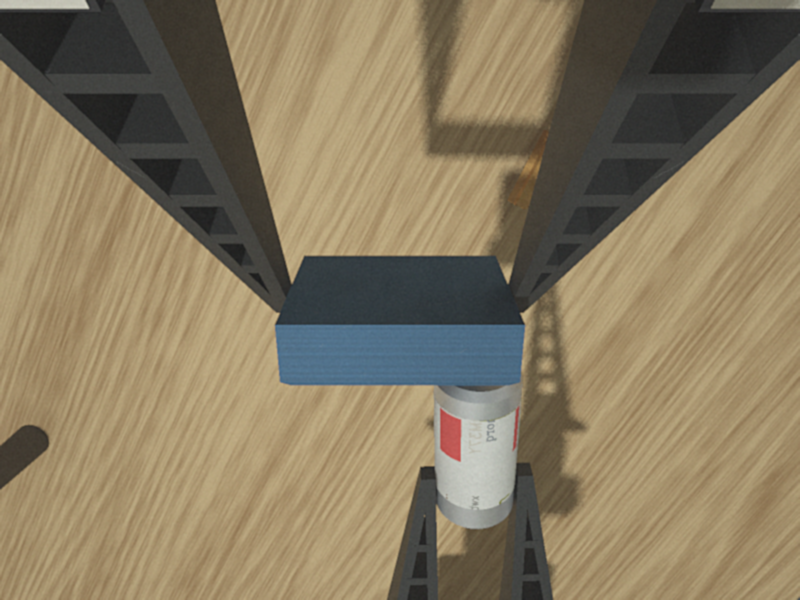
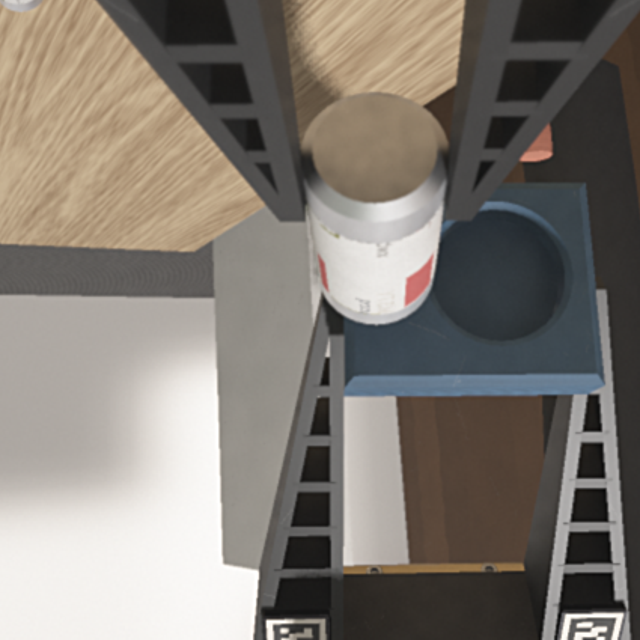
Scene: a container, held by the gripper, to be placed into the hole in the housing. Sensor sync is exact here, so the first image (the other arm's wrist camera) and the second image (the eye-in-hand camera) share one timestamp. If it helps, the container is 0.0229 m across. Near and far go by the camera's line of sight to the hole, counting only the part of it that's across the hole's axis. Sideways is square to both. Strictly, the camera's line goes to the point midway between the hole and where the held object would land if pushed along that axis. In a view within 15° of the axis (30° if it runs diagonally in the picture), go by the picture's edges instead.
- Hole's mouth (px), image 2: (498, 271)
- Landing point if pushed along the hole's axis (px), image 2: (374, 280)
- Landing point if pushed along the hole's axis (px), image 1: (479, 344)
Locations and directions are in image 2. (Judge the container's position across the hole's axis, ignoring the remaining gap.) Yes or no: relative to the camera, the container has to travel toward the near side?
No
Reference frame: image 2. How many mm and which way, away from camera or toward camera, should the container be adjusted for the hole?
12 mm away from the camera.
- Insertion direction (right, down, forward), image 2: [-0.04, 0.34, 0.94]
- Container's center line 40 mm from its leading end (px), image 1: (474, 478)
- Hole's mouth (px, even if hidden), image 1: (377, 341)
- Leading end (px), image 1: (478, 368)
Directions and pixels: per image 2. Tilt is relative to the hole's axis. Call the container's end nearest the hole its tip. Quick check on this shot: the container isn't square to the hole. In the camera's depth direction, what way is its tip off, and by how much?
Toward the camera, 6°
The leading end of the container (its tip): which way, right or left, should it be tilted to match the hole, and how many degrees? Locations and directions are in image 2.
Left, 5°
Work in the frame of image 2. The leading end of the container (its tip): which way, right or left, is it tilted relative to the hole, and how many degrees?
Right, 5°
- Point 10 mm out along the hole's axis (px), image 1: (377, 375)
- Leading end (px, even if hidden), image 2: (375, 272)
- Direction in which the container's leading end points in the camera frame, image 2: [0.01, 0.46, 0.89]
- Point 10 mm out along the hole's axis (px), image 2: (507, 258)
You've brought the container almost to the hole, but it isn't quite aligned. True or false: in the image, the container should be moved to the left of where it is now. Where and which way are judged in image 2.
False
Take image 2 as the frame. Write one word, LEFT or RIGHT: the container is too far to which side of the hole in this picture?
LEFT
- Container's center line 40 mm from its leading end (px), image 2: (375, 178)
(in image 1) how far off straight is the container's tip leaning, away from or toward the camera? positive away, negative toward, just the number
-8°
